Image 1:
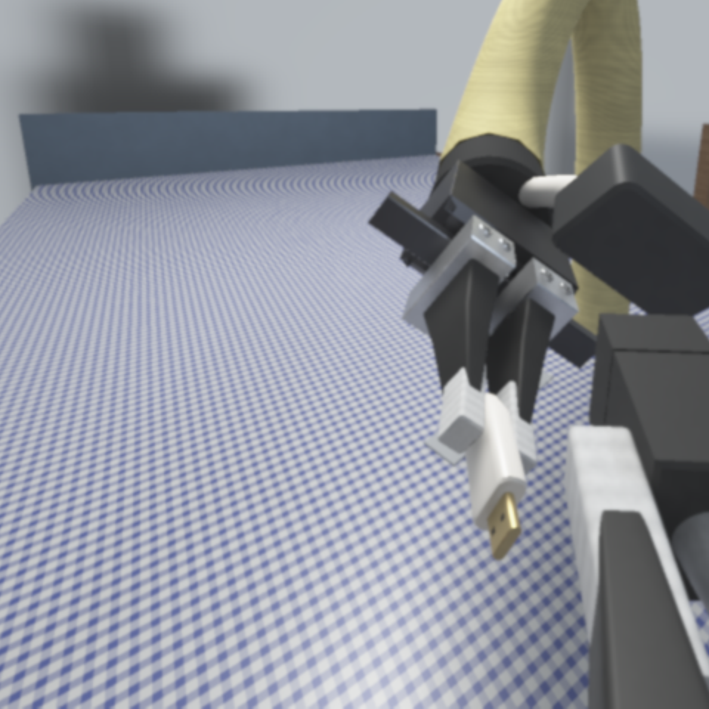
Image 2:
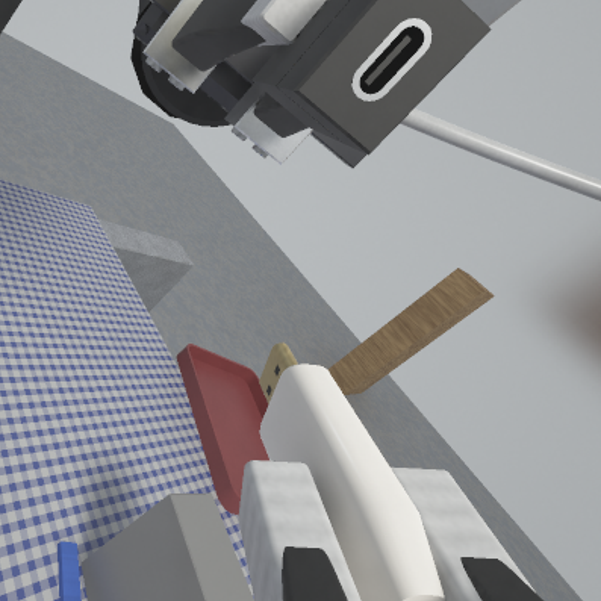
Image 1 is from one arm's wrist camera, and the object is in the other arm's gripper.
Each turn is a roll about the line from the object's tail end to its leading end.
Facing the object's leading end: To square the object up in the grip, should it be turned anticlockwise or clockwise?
clockwise
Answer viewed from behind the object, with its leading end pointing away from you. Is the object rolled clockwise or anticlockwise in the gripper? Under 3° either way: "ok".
clockwise
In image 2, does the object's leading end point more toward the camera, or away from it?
away
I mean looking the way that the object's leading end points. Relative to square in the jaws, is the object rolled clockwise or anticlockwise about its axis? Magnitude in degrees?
10° clockwise
